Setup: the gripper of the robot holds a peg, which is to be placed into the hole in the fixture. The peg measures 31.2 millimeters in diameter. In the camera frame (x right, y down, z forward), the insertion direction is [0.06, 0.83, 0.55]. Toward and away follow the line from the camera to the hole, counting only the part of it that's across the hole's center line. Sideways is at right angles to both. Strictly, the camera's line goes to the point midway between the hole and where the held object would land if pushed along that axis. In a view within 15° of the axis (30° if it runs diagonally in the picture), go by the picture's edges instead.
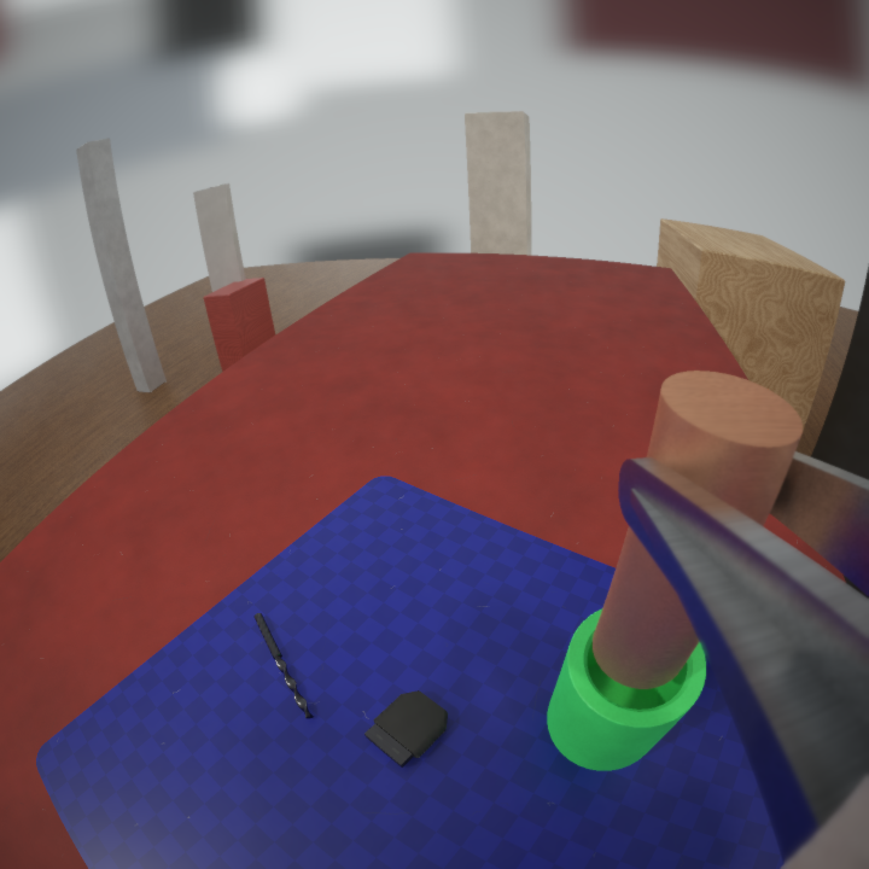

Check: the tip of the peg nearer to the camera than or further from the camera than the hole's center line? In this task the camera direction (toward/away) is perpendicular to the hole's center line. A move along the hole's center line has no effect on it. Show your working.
Tip at (640, 645), hole at (639, 659)
Gap along the axis ≈ 10.6 mm
Pushed straight in, it lands at (631, 661)
Its miss has a component of 5.6 px nearer to the camera
Scale that way ≈ 2.54 px/mm
Offset = 5.6 / 2.54 = 2.2 mm
Final answer: Nearer
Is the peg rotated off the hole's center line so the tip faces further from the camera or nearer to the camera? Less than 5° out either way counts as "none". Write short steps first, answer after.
If it were straight, the peg would be seen about 35° from end-on
It's seen about 36° from end-on
Its top leans 36 - 35 = 1° further from the camera, so its tip points nearer to the camera
Final answer: none
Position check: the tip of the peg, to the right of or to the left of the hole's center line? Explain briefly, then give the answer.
Tip at (640, 645), hole at (639, 659)
Gap along the axis ≈ 10.6 mm
Pushed straight in, it lands at (631, 661)
Its miss has a component of 6.1 px to the left
Scale that way ≈ 2.87 px/mm
Offset = 6.1 / 2.87 = 2.1 mm
Final answer: Left
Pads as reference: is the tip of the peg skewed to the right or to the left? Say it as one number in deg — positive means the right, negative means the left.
-1
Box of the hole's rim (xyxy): [588, 616, 688, 707]
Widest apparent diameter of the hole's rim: 101 px
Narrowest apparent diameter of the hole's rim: 89 px
